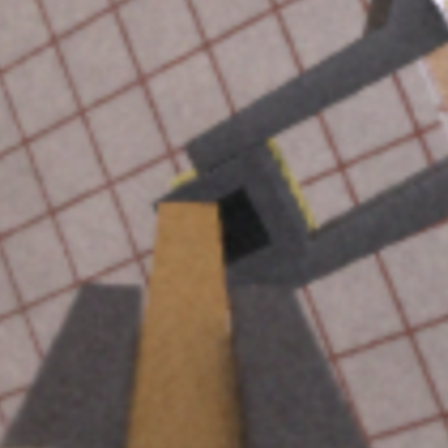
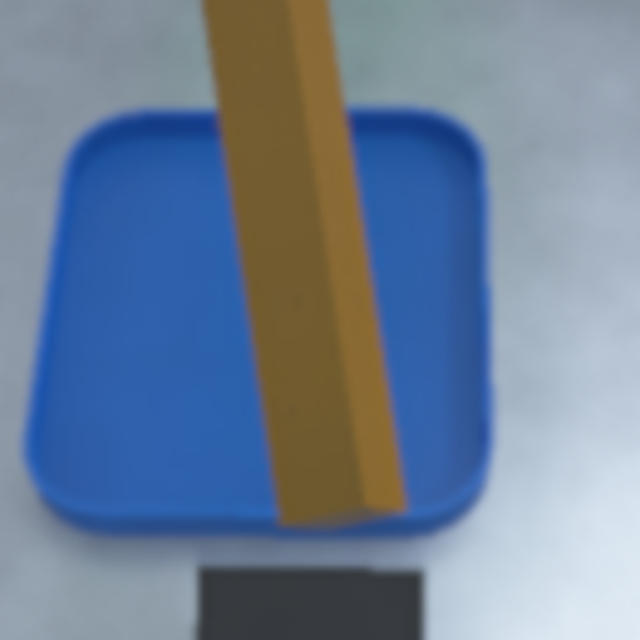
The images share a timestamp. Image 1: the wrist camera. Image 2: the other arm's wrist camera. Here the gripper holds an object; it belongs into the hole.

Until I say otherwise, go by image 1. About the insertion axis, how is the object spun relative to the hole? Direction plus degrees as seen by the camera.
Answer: CW 29°

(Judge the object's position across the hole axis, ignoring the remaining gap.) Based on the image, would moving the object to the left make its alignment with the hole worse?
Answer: Yes

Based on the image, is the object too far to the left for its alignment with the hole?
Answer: Yes

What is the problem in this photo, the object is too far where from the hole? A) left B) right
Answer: A

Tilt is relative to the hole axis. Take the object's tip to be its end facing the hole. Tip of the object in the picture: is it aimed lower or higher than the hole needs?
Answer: higher

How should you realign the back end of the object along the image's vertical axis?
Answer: Tilt it up

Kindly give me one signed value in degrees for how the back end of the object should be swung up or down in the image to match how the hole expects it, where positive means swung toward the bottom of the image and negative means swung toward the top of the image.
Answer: -7°

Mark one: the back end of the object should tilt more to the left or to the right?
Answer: left

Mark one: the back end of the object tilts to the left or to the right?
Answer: right

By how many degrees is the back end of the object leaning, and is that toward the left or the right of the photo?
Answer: 6°, toward the right.
